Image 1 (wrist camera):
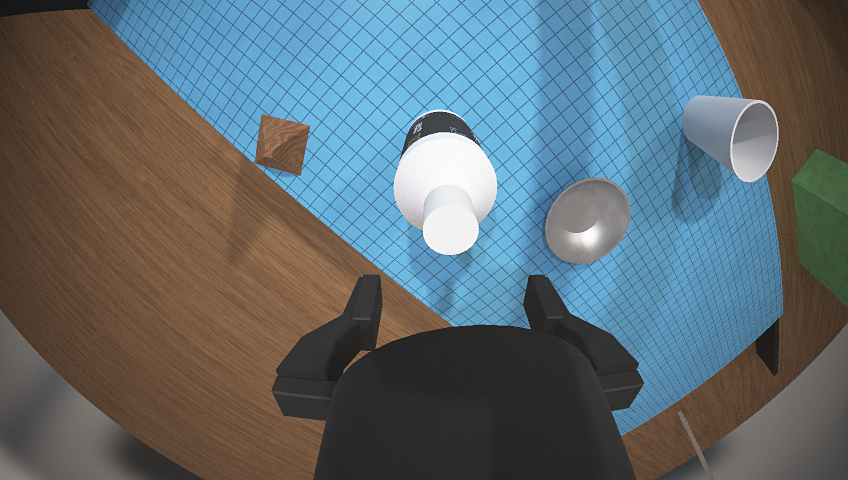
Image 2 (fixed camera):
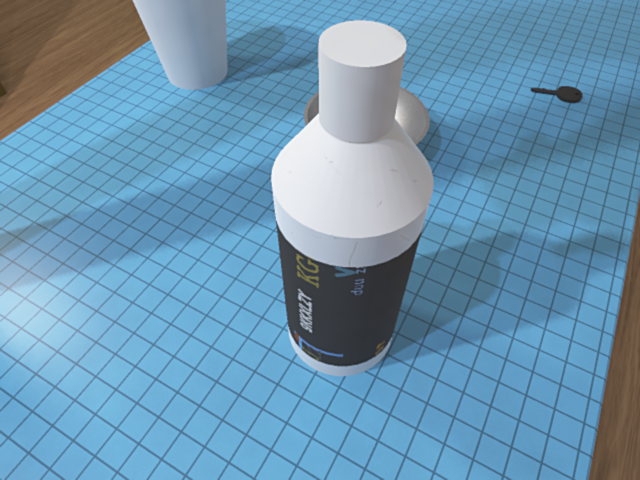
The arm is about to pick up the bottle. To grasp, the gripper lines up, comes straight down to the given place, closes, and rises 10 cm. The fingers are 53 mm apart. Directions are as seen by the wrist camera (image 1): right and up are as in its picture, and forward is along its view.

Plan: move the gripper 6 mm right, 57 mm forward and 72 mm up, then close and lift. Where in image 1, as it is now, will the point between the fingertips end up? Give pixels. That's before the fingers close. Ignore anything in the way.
(456, 140)

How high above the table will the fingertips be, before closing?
163 mm

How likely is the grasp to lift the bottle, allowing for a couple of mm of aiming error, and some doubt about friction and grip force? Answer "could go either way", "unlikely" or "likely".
unlikely
